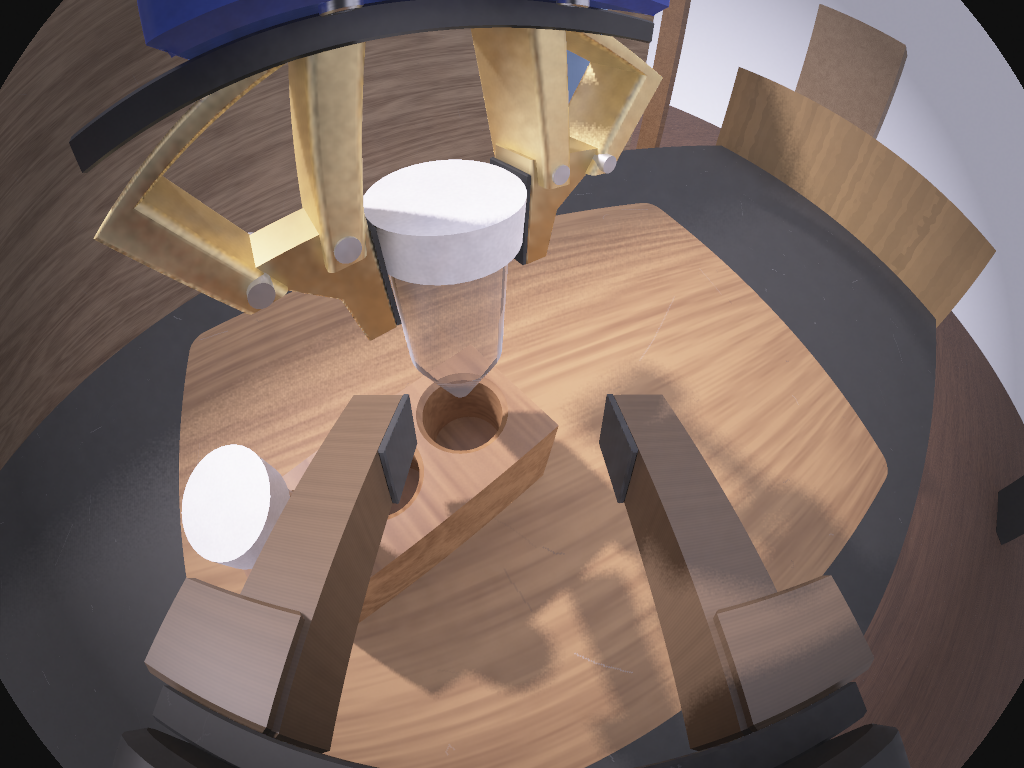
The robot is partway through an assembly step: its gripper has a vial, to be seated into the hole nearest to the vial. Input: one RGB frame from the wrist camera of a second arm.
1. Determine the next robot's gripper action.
Shift the vial 1.3 mm towards the camera. Then slide it straight in.
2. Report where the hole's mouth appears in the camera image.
x=461, y=410
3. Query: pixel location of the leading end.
x=460, y=388
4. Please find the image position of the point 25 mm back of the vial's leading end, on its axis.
x=455, y=341
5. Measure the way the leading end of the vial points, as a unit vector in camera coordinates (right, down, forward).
[-0.06, 0.54, 0.84]
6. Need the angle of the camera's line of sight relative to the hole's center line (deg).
30.0
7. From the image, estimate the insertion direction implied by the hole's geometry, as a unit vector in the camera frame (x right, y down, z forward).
[-0.03, 0.55, 0.83]
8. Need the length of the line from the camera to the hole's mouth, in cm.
13.3 cm
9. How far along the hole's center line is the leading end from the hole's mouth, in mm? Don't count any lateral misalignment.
12.3 mm
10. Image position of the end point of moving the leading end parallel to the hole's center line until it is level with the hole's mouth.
x=463, y=407
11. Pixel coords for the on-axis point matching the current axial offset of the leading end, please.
x=458, y=392
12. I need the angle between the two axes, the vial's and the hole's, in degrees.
2.0
